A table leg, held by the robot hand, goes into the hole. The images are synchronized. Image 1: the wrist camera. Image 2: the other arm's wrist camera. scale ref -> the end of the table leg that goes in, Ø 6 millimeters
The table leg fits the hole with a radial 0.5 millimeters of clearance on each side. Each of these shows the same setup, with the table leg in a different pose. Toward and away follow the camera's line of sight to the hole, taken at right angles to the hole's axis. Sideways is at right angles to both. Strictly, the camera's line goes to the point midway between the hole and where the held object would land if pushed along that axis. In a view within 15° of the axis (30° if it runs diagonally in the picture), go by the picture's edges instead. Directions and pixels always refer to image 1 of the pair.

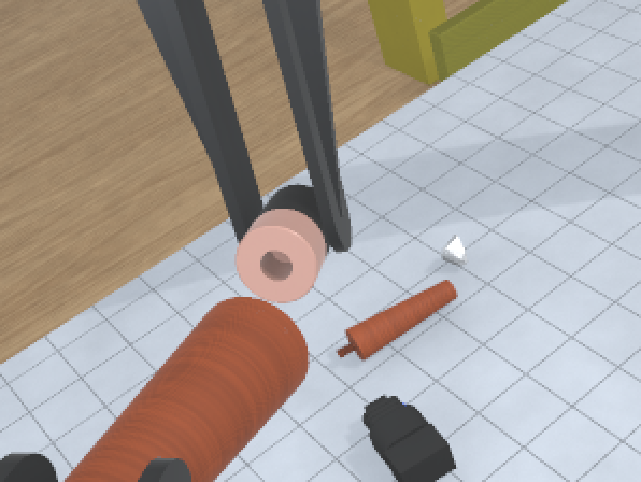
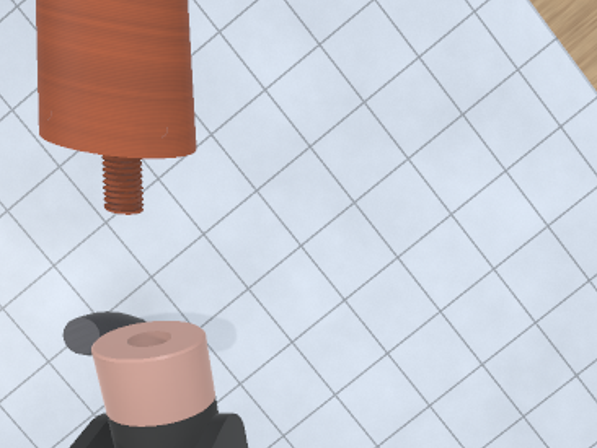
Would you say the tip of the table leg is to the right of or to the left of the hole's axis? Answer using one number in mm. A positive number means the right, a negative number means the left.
5.4
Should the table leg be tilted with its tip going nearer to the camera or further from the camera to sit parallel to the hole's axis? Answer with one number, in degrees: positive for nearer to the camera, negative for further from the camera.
-5
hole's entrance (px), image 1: (276, 265)

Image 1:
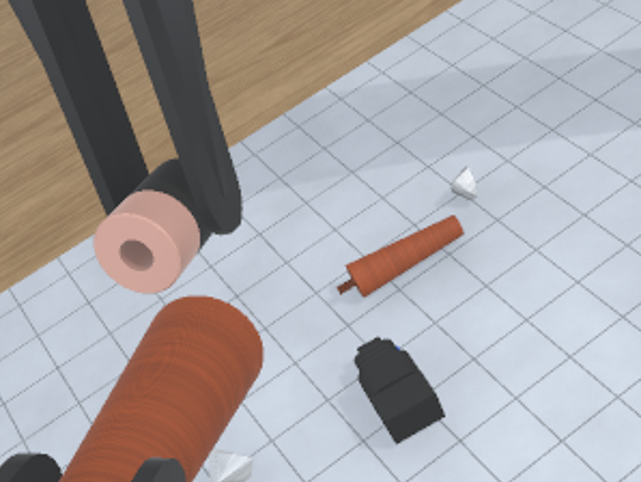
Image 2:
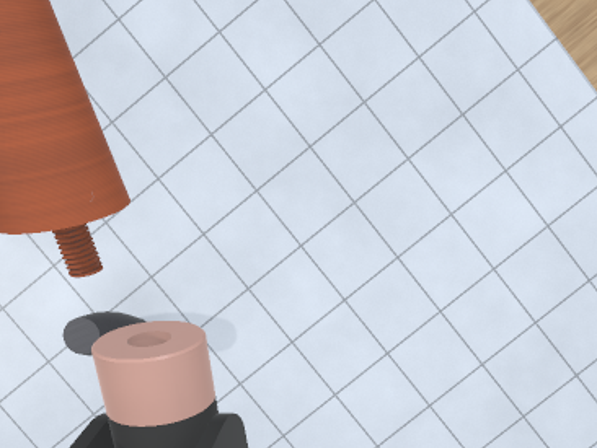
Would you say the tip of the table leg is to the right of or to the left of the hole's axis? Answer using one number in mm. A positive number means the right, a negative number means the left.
20.9
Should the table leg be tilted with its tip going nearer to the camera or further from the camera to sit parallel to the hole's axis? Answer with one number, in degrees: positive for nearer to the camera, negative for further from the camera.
7
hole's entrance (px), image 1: (136, 255)

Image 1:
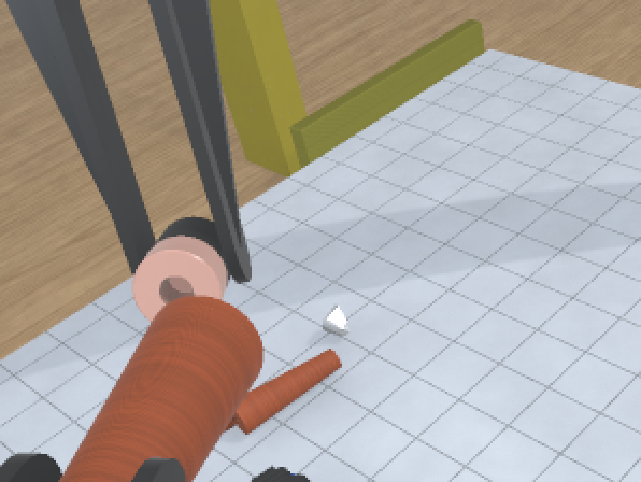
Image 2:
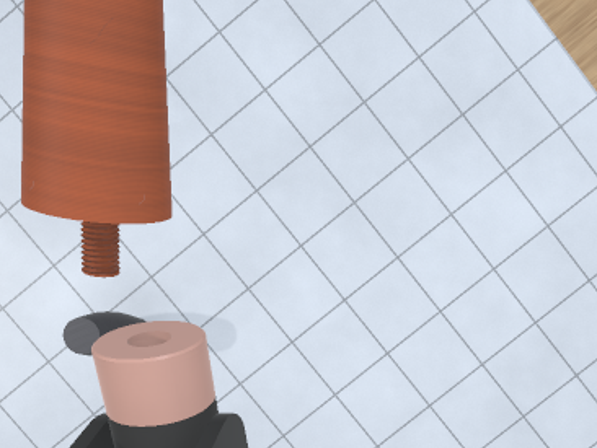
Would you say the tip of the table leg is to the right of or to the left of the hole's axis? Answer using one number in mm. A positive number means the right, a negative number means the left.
10.5
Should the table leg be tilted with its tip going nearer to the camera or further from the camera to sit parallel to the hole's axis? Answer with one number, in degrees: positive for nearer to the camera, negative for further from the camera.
-9
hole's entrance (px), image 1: (176, 292)

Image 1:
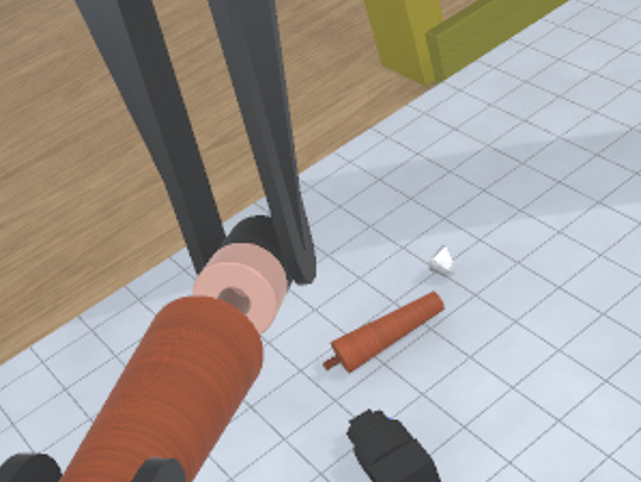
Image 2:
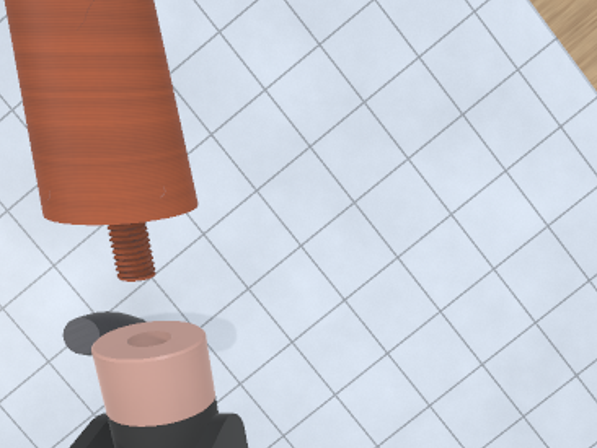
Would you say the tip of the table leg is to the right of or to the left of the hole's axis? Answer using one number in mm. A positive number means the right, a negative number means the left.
0.0
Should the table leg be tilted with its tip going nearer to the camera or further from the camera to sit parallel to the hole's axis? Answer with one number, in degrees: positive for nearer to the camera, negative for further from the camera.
0
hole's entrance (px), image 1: (234, 302)

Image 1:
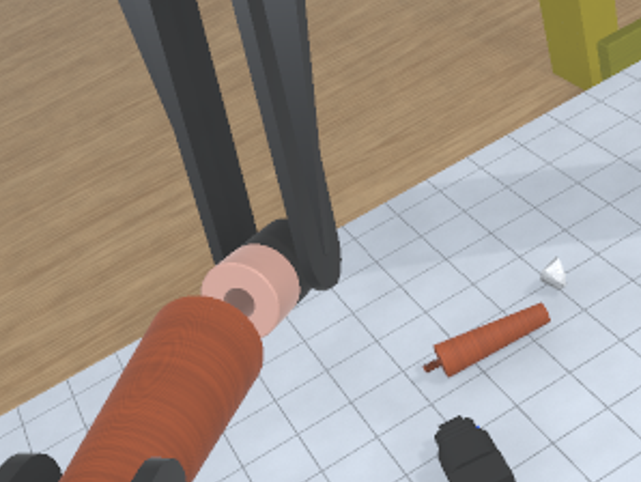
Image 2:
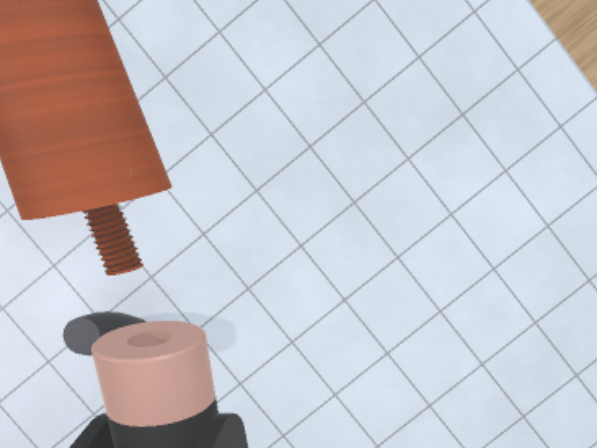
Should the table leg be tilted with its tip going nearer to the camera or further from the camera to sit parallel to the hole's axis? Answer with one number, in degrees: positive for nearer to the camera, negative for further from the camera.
8
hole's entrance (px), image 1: (239, 303)
